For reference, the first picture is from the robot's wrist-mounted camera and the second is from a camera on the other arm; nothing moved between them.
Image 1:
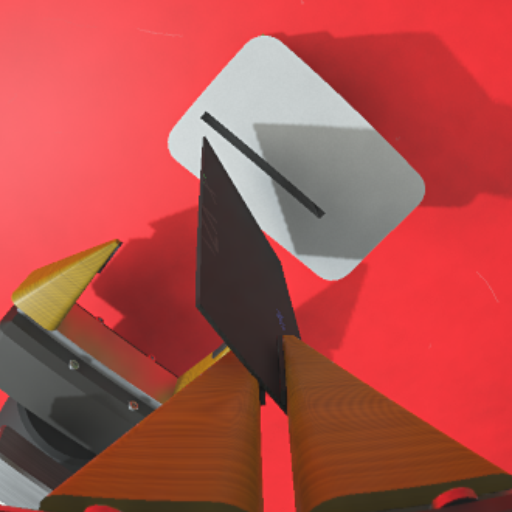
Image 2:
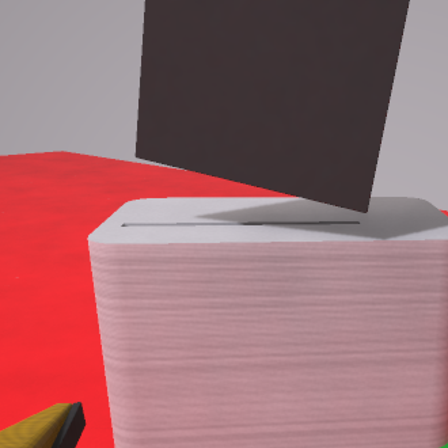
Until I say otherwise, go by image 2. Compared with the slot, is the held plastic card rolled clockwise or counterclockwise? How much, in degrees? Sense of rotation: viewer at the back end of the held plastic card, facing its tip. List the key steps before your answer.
Across its tip, its midline runs from (141, 158) to (360, 211)
Matched to the slot, that would run from (125, 164) to (362, 203)
So it's rolled about 21° clockwise
Final answer: 21° clockwise

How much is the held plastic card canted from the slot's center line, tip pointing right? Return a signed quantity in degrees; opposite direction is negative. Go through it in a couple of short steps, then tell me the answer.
Tip at (247, 184)
30 mm back along its center line: (266, 36)
If it were straight, that would be at (241, 33)
The difference has a component of 24.8 px right
At about 5.05 px/mm, that's 24.8 / 5.05 = 4.9 mm
Its back end leans asin(4.9 / 30) = 9° that way, so its tip points left
Final answer: -9

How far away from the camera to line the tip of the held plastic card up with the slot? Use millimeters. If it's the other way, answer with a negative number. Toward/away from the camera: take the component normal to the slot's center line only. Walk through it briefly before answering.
Image 2: tip at (247, 184), slot at (243, 223)
Image 1: tip at (244, 203), slot at (264, 166)
Let g be the gap along the axis, d the offset away from image 2's camera, and s the offset to the right in image 2
s ≈ 1.3 mm
In image 2 it looks 8.4 mm out along the axis: 0.98 g + 0.21 d = 8.4
In image 1 it looks 12.4 mm out along the axis: 0.21 g - 0.74 d + 0.63 s = 12.4
Solving: g = 11.2 mm, d = -12.5 mm
Final answer: 12.5

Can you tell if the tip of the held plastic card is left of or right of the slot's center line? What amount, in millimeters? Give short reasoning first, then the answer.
Tip at (247, 184), slot at (243, 223)
Gap along the axis ≈ 11.3 mm
Pushed straight in, it lands at (249, 235)
Its miss has a component of 5.7 px right
Scale that way ≈ 4.37 px/mm
Offset = 5.7 / 4.37 = 1.3 mm
Final answer: 1.3 mm right

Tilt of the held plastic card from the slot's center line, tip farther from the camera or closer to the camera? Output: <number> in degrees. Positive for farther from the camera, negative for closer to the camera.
3

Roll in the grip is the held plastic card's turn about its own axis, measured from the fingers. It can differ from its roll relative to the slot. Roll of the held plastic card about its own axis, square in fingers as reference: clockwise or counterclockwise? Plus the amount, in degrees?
26° counterclockwise

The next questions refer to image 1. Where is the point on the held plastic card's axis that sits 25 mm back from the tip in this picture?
(250, 240)

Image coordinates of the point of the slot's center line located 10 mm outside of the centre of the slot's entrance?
(264, 172)

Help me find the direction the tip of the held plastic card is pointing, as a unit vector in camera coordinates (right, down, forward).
[-0.19, -0.56, 0.81]

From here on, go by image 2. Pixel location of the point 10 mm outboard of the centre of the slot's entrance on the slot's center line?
(241, 181)

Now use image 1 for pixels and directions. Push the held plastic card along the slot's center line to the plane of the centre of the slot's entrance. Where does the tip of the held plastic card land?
(245, 194)
